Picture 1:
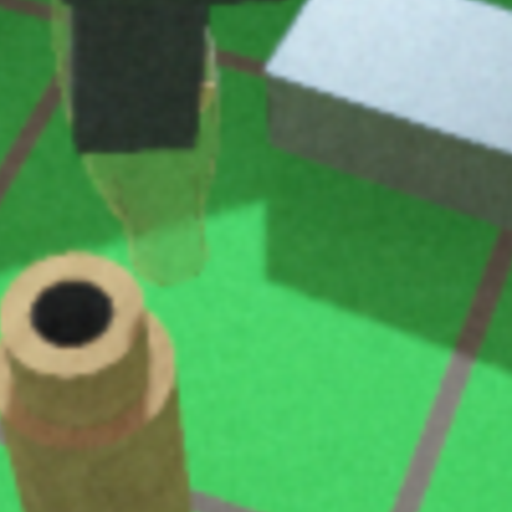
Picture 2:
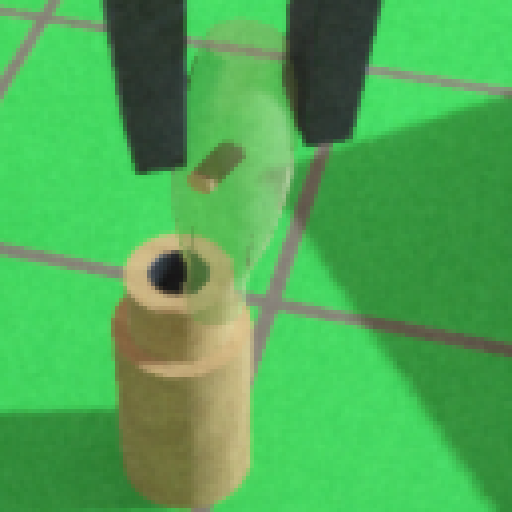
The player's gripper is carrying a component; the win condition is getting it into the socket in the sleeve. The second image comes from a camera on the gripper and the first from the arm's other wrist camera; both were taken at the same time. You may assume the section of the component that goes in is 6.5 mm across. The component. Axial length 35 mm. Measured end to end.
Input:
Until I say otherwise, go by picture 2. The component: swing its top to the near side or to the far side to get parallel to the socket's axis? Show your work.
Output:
If it were straight, the component would be seen about 42° from end-on
It's seen about 46° from end-on
Its top leans 46 - 42 = 4° to the far side, so its tip points to the near side
Answer: near side
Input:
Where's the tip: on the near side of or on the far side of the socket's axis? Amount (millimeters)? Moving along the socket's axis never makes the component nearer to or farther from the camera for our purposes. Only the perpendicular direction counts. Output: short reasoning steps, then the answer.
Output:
Picture 2: tip at [212, 305], socket at [178, 272]
Picture 1: tip at [169, 258], socket at [71, 313]
Let g be the gap along the axis, d the offset away from picture 2's camera, and s the offset to the right in picture 2
s ≈ 3.7 mm
In picture 2 it looks -3.7 mm out along the axis: 0.69 g + 0.73 d - 0.01 s = -3.7
In picture 1 it looks 9.1 mm across the axis (right is positive): -0.96 d + 0.28 s = 9.1
Solving: g = 3.6 mm, d = -8.4 mm
Answer: near side, 8.4 mm
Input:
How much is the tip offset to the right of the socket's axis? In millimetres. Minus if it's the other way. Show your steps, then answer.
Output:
Tip at [212, 305], socket at [178, 272]
Gap along the axis ≈ 3.5 mm
Pushed straight in, it lands at [213, 327]
Its miss has a component of 32.6 px right
Scale that way ≈ 8.89 px/mm
Offset = 32.6 / 8.89 = 3.7 mm
Answer: 3.7
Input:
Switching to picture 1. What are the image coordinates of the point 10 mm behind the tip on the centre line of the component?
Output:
[155, 175]
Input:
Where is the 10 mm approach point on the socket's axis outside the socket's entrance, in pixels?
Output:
[58, 243]
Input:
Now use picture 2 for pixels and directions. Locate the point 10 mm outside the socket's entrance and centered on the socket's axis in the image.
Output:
[176, 210]
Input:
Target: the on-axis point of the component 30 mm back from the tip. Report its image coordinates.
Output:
[241, 83]
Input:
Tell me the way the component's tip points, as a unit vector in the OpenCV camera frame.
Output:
[-0.08, 0.79, 0.61]
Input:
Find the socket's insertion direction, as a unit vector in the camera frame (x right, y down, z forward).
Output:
[0.02, 0.75, 0.66]
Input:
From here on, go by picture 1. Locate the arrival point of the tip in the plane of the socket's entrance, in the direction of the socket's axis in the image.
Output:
[172, 282]
